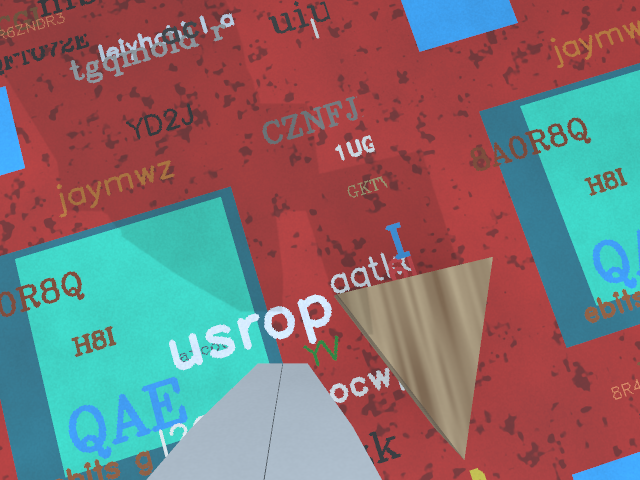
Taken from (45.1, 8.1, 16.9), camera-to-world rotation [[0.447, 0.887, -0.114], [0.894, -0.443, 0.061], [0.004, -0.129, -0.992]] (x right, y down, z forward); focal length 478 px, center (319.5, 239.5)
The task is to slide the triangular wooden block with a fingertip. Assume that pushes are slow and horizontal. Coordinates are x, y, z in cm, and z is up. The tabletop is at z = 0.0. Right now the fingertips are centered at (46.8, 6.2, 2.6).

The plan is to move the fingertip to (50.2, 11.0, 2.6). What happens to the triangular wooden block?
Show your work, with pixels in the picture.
The push goes from (283, 384) to (486, 415).
In the picture, it goes mostly right.
The center of mass is at (418, 331). Projected to the push's height, it's at (425, 333).
The push's line passes below the center of mass.
Pushing right, below the center of mass, turns it counterclockwise.
Answer: It slides, and turns counterclockwise by about 35° (seen from above).

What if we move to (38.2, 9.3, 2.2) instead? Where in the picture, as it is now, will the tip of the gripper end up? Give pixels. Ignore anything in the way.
(254, 92)

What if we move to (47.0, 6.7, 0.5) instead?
(304, 373)

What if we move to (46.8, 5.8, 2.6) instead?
(272, 390)

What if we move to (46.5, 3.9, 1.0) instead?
(220, 401)
